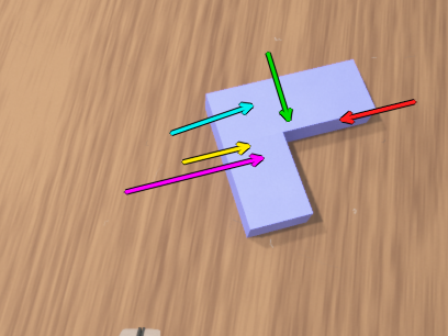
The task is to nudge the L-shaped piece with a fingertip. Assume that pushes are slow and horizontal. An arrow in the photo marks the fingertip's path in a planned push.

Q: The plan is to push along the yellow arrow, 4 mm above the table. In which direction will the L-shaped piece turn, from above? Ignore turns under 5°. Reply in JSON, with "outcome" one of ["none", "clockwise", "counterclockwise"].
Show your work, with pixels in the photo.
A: The push goes from (183, 162) to (247, 146).
In the photo, it goes mostly right.
The center of mass is at (280, 134).
The push's line passes through the center of mass.
Pushing right, through the center of mass, slides it with almost no turn.
Answer: {"outcome": "none"}
